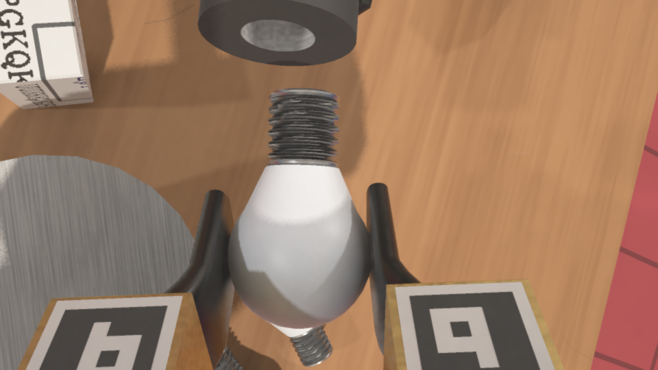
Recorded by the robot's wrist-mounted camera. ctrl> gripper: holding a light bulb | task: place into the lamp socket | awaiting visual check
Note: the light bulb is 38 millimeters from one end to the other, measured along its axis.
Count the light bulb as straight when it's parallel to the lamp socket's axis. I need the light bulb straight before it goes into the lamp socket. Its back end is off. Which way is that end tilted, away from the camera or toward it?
Away from the camera.

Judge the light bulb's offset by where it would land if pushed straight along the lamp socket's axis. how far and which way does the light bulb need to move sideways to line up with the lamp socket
5.1 mm left

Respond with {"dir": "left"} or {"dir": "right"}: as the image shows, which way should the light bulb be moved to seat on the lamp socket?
{"dir": "left"}

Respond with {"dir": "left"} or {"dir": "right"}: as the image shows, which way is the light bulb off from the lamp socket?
{"dir": "right"}

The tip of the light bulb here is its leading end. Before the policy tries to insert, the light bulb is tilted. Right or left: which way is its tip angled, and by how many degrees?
Left, 3 degrees

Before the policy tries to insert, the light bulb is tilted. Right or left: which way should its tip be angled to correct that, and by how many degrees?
Right, 3 degrees
